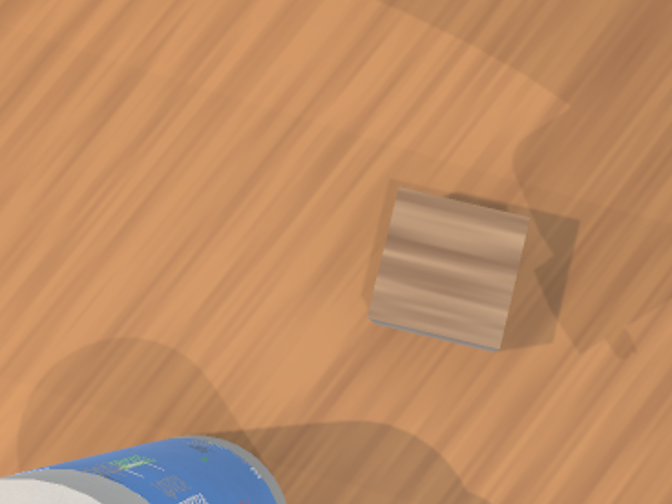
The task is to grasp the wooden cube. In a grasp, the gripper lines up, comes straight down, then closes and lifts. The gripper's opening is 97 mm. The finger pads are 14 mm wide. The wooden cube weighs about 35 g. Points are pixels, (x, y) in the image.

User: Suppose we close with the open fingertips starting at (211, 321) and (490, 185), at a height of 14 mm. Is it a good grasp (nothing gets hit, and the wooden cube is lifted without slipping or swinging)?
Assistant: No
